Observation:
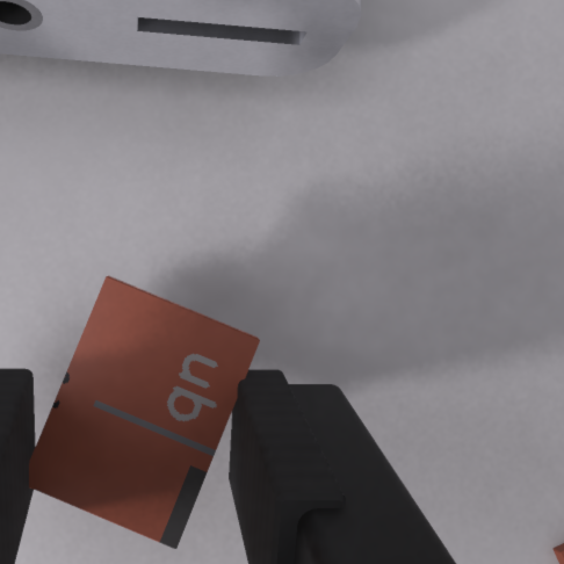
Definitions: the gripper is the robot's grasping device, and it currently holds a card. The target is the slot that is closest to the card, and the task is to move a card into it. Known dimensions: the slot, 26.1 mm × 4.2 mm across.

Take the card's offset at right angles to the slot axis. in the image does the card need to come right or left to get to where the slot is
right
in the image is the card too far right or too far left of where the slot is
too far left
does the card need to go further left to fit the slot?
no
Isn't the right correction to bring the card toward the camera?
Yes
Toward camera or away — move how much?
2.6 mm toward the camera.
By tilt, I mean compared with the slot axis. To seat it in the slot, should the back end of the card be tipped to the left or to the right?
right
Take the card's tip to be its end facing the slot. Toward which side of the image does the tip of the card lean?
Right
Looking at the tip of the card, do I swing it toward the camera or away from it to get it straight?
Away
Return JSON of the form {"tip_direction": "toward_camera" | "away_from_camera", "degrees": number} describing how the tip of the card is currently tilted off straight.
{"tip_direction": "toward_camera", "degrees": 8}
